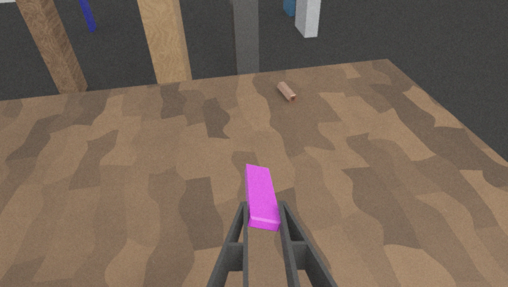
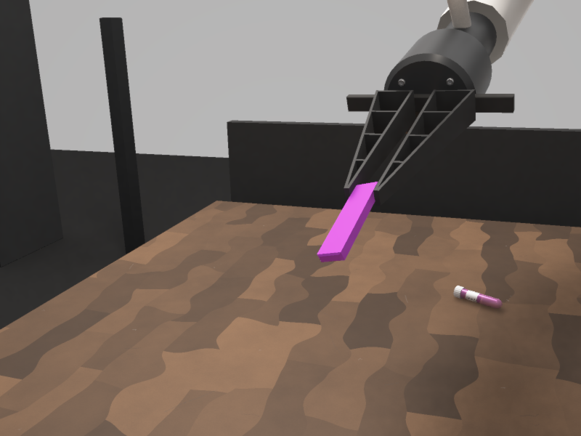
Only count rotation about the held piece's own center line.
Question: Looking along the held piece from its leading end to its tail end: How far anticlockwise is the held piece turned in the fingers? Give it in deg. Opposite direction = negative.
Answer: 13.9

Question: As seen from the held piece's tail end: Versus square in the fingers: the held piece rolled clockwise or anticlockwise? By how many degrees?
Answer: 13.9° clockwise

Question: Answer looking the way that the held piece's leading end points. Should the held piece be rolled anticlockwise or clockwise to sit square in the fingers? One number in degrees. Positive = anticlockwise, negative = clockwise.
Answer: 13.9
